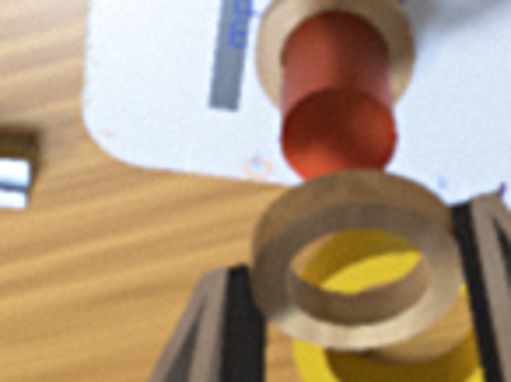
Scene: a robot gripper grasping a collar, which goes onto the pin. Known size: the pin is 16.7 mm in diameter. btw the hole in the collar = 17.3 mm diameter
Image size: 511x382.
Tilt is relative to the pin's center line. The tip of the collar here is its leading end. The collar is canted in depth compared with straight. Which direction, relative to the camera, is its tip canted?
Toward the camera

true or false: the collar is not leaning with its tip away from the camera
true

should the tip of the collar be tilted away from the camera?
yes

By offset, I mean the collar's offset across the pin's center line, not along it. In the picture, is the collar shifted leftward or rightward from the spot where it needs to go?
It's shifted rightward.

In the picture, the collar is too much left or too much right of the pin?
Too much right

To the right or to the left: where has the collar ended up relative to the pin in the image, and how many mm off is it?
To the right, 1.4 mm
